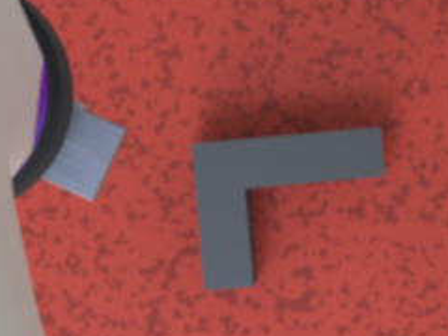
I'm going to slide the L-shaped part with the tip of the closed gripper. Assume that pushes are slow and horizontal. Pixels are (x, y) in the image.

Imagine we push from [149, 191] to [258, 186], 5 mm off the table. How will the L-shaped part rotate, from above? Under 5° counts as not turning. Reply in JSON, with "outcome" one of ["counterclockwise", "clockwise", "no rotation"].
{"outcome": "no rotation"}
